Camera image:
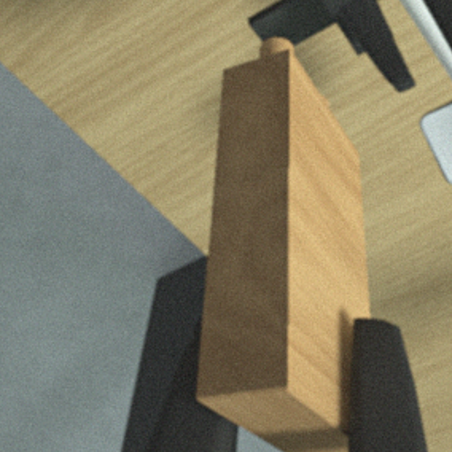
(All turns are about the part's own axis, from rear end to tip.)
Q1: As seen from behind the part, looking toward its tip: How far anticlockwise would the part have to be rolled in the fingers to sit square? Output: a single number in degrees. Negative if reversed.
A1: -22
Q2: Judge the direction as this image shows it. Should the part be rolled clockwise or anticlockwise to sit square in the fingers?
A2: Clockwise
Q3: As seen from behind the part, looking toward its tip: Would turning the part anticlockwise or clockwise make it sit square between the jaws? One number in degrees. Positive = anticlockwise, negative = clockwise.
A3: -22
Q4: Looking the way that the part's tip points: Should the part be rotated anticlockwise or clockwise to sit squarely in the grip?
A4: Clockwise
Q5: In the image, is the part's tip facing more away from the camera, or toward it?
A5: Away
